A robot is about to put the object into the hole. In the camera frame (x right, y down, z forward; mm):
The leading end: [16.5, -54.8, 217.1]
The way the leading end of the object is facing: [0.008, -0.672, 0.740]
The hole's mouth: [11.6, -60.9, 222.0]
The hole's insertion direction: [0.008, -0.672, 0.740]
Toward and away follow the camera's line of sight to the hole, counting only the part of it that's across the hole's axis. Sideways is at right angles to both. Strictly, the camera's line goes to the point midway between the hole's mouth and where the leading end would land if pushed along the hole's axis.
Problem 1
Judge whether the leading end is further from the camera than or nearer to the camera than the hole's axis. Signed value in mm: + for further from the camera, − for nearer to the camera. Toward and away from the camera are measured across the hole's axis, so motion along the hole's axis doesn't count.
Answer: 2
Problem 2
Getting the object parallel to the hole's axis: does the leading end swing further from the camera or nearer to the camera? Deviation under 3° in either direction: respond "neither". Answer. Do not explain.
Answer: neither
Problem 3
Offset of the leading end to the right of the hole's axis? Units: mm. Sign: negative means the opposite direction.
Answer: 5
